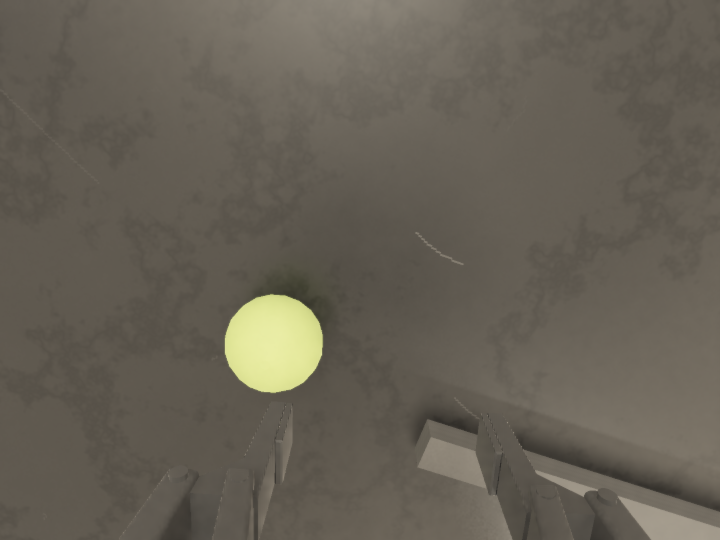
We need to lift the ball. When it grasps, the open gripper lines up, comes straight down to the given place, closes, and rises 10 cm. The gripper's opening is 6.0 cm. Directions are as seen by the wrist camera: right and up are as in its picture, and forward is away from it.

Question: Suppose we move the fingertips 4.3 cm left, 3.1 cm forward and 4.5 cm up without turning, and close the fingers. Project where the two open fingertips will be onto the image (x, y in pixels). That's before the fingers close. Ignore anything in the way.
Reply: (191, 280) and (346, 288)

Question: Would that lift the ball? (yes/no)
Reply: no

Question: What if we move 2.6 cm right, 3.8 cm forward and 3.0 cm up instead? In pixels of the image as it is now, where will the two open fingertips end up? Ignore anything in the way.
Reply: (370, 319) and (521, 327)

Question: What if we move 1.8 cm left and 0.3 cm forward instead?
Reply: (239, 419) and (420, 429)
